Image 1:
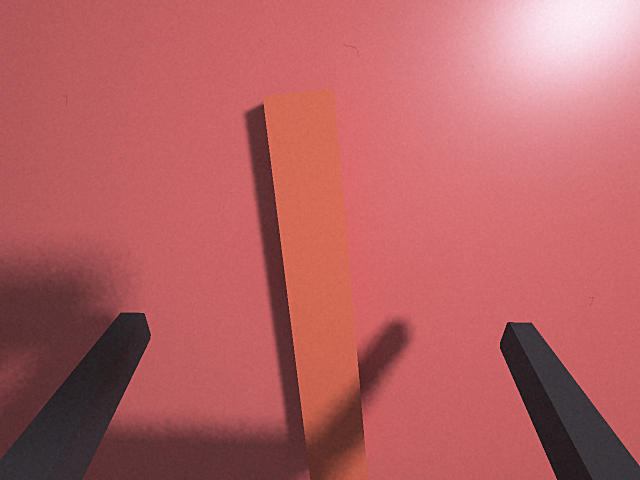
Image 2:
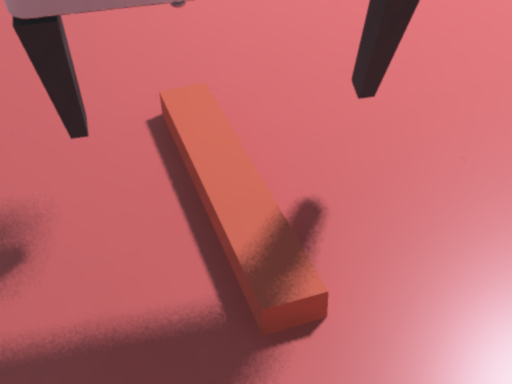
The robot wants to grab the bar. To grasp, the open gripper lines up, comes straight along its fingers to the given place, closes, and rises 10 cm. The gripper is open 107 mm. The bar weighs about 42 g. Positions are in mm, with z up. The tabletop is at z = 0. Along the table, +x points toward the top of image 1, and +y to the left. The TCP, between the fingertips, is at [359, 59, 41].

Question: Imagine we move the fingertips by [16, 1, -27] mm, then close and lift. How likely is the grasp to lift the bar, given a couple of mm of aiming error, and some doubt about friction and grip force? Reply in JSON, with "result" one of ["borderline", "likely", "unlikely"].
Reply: {"result": "borderline"}

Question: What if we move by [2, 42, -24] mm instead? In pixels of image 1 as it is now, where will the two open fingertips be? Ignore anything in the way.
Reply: [59, 289] and [356, 297]

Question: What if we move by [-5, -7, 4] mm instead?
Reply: [166, 346] and [529, 355]

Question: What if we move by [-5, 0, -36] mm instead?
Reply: [189, 297] and [464, 303]

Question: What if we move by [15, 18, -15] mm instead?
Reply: [109, 263] and [434, 271]
